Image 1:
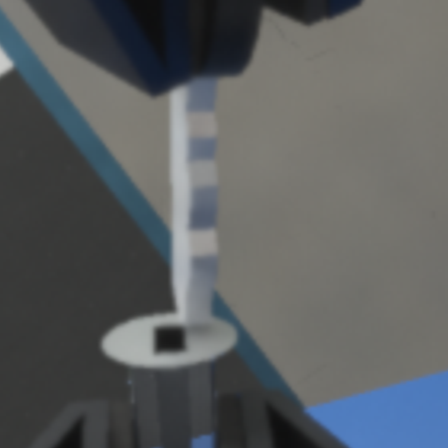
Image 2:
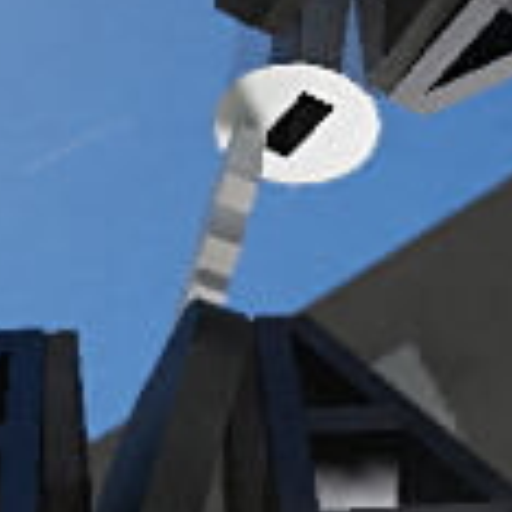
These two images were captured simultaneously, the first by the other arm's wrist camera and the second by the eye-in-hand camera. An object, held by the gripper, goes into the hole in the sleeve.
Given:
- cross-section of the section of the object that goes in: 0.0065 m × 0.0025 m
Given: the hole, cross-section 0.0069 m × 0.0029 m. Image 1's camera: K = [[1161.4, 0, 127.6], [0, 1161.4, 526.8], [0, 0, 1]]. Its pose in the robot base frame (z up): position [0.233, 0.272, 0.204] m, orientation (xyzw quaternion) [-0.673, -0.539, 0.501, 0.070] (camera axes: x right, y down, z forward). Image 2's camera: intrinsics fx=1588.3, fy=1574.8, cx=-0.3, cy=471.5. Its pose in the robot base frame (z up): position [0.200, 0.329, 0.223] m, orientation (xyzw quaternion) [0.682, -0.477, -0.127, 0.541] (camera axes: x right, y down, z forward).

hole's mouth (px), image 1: [169, 339]
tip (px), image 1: [195, 321]
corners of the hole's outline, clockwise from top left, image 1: [153, 326], [184, 324], [187, 352], [154, 355]
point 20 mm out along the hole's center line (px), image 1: [154, 114]
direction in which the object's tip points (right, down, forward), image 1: [0.03, 0.89, 0.45]
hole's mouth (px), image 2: [295, 125]
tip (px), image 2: [248, 136]
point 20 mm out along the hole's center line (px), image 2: [265, 326]
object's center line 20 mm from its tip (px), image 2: [190, 340]
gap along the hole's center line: 0.5 mm
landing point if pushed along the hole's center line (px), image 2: [249, 131]
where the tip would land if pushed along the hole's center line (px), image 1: [195, 326]

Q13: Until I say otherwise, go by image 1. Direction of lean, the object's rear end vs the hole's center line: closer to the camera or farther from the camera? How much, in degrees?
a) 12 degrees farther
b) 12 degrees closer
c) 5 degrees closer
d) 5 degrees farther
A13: d

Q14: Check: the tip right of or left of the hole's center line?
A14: right

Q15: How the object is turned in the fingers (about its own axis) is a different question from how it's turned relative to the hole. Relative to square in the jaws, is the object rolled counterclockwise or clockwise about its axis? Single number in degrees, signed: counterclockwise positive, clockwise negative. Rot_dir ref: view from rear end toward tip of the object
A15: -17

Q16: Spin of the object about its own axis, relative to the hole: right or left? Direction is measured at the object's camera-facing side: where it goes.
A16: right

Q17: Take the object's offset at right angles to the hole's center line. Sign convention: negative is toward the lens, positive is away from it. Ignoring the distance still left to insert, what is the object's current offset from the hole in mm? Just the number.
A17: 2.6

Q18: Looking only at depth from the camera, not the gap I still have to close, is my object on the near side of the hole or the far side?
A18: It's on the far side.

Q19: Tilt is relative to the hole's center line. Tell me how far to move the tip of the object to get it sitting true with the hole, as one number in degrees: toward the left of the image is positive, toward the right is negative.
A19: -3°

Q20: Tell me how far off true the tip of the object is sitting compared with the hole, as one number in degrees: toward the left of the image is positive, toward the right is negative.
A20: 3°

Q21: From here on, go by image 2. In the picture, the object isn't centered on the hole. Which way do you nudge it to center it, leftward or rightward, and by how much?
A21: Rightward, 3.4 mm

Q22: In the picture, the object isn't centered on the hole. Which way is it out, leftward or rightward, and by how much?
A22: Leftward, 3.4 mm
